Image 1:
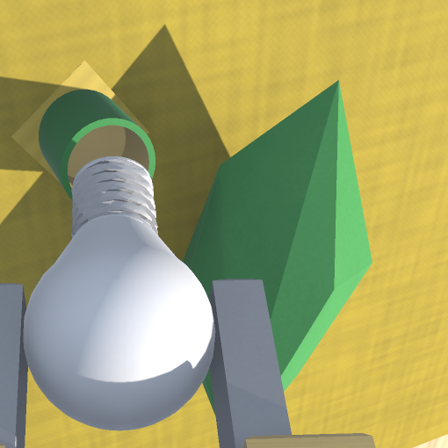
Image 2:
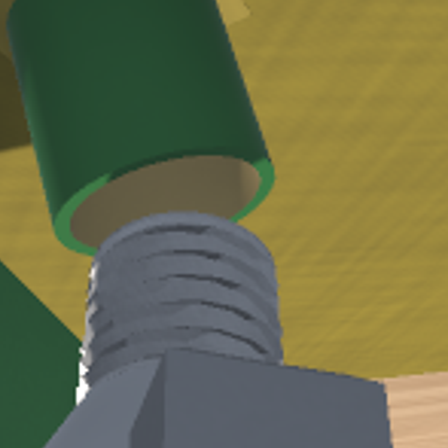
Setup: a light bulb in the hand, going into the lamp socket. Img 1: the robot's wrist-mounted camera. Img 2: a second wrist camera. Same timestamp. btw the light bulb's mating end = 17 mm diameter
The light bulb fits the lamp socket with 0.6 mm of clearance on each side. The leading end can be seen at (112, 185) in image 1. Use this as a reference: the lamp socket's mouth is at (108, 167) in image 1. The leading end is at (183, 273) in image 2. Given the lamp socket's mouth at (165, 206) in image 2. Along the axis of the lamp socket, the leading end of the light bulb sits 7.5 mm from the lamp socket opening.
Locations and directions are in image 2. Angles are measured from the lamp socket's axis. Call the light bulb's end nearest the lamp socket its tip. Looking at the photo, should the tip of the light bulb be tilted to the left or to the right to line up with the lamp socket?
To the left.
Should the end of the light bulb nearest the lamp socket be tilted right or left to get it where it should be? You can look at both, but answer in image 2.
left
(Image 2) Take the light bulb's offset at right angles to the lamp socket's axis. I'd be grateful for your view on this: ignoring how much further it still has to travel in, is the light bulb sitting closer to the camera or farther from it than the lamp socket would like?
closer
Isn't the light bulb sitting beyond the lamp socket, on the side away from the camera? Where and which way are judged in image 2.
No
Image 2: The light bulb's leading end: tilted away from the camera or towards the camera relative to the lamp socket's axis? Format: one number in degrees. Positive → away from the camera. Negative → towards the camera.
22.8
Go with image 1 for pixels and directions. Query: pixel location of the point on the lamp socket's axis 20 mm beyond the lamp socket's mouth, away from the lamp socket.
(138, 203)
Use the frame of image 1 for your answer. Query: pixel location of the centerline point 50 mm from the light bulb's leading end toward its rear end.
(121, 397)
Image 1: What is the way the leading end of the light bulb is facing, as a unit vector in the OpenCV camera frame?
[-0.04, -0.82, 0.57]
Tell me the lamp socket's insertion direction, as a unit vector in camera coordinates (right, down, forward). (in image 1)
[-0.29, -0.53, 0.79]
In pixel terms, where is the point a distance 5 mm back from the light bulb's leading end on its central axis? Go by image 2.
(182, 316)
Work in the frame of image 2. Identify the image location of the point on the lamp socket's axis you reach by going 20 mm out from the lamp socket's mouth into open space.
(225, 407)
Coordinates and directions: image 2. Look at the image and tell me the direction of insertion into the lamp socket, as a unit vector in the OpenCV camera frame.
[-0.27, -0.79, 0.55]
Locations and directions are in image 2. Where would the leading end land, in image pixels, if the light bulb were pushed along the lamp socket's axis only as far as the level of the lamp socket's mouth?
(161, 199)
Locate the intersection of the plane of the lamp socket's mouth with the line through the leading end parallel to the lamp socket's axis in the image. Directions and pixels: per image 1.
(102, 172)
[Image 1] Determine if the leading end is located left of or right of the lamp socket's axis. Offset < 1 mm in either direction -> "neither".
left
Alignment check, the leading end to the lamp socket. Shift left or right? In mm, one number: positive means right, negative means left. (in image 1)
1
